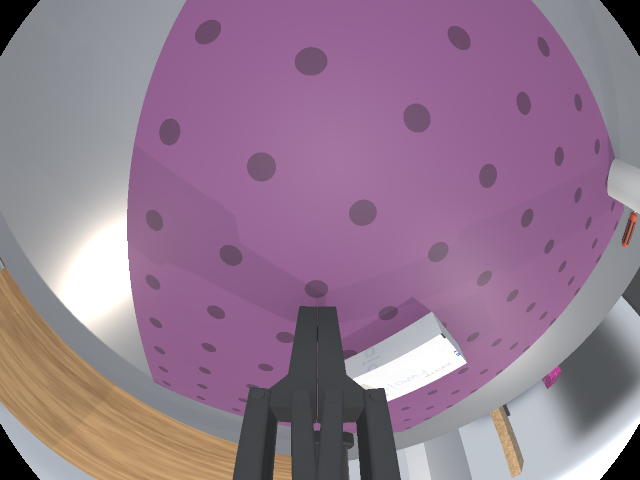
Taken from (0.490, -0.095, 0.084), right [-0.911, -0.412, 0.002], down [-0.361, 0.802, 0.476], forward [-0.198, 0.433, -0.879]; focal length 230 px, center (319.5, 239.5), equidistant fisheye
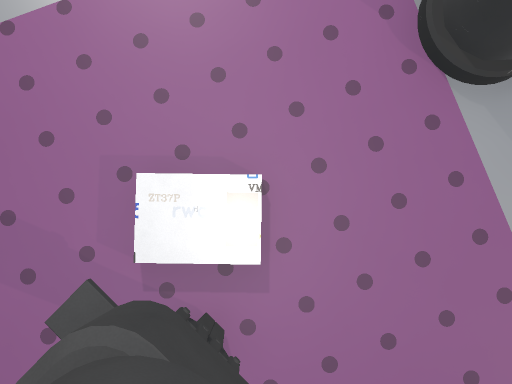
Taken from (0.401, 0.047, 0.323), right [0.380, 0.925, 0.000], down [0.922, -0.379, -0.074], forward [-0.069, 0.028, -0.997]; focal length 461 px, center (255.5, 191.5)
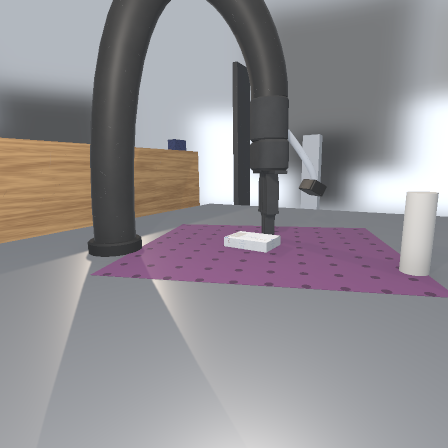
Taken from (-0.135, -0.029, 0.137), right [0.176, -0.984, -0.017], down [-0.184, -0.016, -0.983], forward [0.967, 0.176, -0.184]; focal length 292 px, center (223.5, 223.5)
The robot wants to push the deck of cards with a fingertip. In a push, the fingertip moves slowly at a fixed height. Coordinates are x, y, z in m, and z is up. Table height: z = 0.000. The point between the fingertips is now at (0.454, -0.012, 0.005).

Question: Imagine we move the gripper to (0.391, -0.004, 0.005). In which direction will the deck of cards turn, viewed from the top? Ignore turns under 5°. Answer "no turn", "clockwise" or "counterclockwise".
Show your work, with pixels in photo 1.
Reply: The push goes from (317, 320) to (401, 350).
In photo 1, it goes mostly right.
The center of mass is at (398, 369). Projected to the push's height, it's at (397, 365).
The push's line passes above the center of mass.
Pushing right, above the center of mass, turns it clockwise.
Answer: clockwise

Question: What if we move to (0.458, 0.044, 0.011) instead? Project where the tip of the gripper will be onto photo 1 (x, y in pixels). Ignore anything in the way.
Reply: (277, 375)

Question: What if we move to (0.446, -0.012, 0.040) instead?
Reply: (334, 385)

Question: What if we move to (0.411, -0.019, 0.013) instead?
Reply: (395, 343)

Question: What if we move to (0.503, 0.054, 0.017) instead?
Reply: (207, 367)
